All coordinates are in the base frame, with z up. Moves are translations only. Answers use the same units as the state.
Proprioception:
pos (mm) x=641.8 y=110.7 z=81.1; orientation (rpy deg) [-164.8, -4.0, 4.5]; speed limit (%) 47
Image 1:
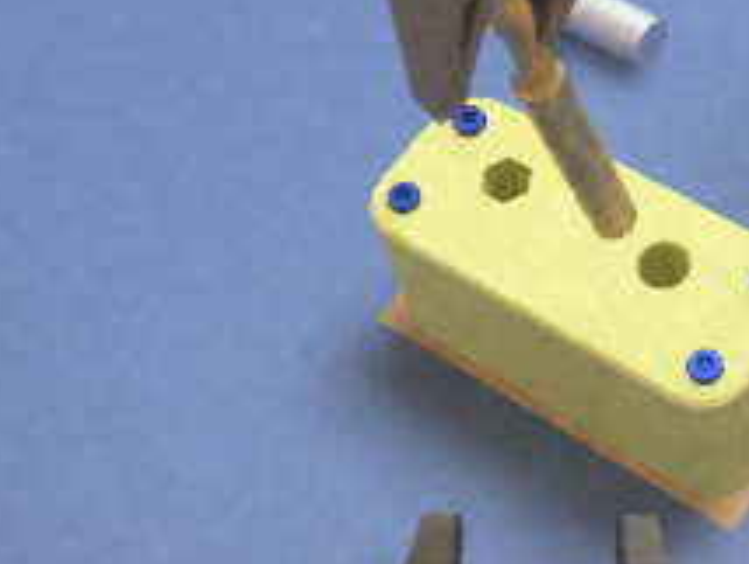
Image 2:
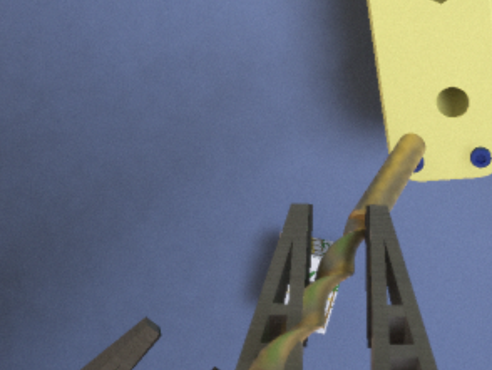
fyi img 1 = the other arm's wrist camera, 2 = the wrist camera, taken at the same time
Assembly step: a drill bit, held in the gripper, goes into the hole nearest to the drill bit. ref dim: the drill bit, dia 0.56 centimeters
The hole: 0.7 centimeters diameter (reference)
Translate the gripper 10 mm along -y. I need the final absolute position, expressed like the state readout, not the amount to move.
x=641.8 y=100.7 z=81.1
